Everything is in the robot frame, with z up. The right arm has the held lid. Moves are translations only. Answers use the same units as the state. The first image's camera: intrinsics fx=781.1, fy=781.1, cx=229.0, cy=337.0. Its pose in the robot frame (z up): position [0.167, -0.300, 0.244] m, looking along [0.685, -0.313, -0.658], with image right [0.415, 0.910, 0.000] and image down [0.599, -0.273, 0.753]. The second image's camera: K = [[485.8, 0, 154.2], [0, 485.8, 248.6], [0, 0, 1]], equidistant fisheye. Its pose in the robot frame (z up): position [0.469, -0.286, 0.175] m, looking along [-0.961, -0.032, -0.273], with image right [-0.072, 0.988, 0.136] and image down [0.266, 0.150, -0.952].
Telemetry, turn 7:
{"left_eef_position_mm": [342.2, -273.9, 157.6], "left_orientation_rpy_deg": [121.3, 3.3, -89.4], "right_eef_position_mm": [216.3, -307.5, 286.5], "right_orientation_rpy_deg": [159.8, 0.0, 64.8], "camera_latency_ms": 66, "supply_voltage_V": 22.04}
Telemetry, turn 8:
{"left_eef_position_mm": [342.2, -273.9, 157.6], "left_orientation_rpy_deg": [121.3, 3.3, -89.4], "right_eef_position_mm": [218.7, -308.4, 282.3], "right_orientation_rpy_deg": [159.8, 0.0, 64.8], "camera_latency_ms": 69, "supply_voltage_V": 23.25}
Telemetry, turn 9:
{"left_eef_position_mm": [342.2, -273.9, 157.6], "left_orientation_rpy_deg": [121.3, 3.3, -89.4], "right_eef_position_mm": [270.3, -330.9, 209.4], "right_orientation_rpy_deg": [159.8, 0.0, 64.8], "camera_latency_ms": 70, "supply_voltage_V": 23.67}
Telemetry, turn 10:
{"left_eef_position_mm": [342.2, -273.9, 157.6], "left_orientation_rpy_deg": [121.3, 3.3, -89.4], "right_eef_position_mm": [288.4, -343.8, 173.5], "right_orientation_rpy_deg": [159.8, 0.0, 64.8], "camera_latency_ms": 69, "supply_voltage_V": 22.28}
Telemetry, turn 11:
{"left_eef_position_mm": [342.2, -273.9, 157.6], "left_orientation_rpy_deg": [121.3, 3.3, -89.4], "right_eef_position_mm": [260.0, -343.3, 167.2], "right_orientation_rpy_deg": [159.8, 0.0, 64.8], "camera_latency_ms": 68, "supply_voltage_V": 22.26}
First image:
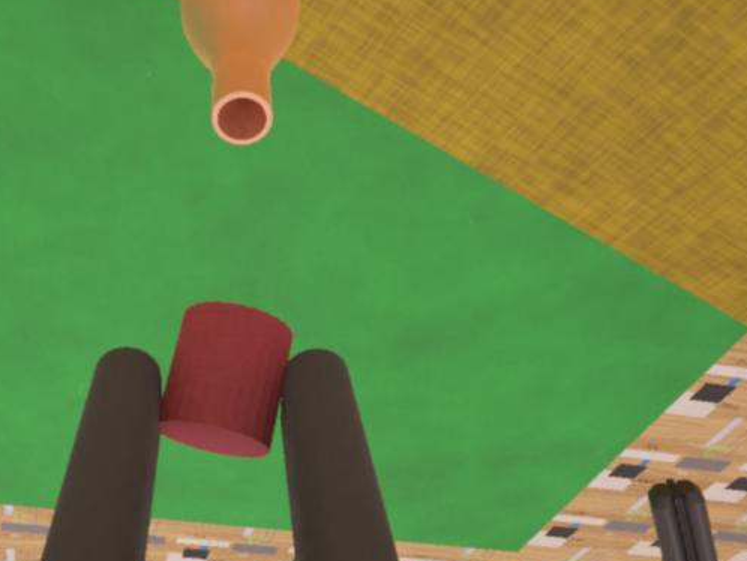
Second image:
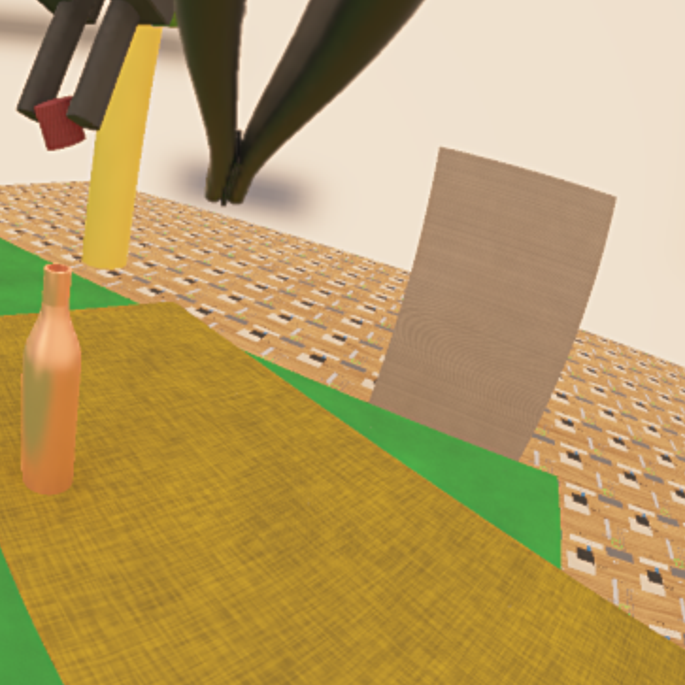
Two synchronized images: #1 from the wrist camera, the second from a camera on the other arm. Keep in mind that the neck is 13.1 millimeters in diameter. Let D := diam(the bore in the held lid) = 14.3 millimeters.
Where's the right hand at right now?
[260.0, -343.3, 167.2]
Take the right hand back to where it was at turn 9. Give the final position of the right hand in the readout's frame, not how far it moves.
[270.3, -330.9, 209.4]
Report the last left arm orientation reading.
[121.3, 3.3, -89.4]
